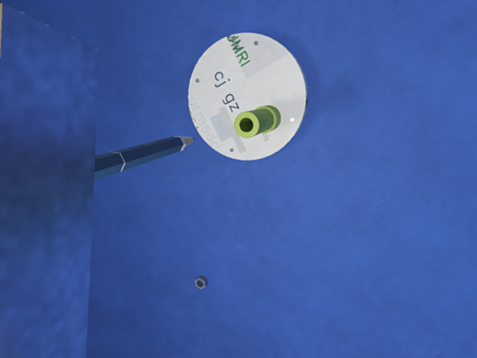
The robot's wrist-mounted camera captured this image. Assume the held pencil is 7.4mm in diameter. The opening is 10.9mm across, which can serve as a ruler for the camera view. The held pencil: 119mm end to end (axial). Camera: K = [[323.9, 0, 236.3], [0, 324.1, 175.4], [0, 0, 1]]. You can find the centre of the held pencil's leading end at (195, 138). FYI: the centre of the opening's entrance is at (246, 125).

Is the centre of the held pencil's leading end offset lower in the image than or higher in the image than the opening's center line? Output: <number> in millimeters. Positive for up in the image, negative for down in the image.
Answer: 1

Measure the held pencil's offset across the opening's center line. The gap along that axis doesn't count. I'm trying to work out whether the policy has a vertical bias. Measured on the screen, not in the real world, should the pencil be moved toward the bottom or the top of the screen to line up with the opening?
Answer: Bottom

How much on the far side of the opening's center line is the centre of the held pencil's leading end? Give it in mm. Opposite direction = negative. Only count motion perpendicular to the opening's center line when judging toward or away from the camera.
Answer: 1

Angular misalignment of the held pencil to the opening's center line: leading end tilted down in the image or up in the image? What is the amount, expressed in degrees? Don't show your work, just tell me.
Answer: 0°
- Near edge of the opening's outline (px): (253, 123)
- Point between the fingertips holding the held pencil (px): (50, 175)
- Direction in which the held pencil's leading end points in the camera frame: [0.34, -0.24, 0.91]
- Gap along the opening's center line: 80 mm
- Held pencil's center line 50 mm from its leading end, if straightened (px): (132, 156)
